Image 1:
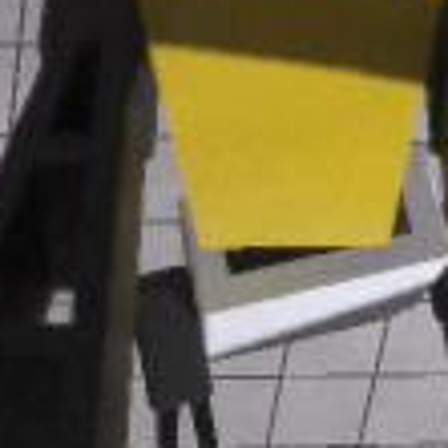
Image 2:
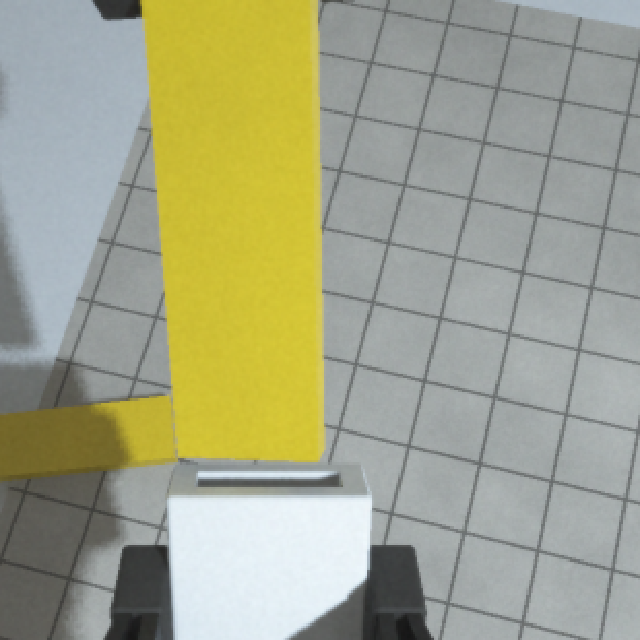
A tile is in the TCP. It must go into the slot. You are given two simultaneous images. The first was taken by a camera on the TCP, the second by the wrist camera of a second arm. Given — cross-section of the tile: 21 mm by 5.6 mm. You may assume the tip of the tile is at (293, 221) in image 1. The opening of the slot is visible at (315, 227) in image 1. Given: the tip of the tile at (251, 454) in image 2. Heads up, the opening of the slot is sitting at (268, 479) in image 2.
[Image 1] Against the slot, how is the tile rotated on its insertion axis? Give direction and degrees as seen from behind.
Clockwise 13°
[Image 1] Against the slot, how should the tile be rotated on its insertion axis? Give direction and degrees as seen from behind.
Anticlockwise 13°
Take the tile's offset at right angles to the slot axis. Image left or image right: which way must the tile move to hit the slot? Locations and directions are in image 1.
Image right
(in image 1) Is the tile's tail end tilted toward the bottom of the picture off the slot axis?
No
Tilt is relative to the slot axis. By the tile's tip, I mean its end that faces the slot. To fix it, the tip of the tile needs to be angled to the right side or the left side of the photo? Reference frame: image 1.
It needs to be angled to the left side.
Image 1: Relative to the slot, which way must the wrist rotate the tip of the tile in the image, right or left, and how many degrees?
Left, 3 degrees
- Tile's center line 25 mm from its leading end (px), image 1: (292, 165)
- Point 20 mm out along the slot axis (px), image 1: (325, 192)
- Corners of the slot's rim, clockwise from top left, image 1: (217, 222), (399, 180), (412, 232), (228, 276)
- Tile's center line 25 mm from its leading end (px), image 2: (243, 281)
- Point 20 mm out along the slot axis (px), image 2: (268, 346)
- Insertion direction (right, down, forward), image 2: [0.00, 0.92, 0.40]
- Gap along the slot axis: 4 mm
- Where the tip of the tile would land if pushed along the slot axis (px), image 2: (251, 477)
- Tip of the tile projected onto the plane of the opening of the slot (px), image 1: (292, 227)
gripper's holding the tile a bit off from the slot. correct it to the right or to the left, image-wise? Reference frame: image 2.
to the right
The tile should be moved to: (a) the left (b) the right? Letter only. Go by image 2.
b
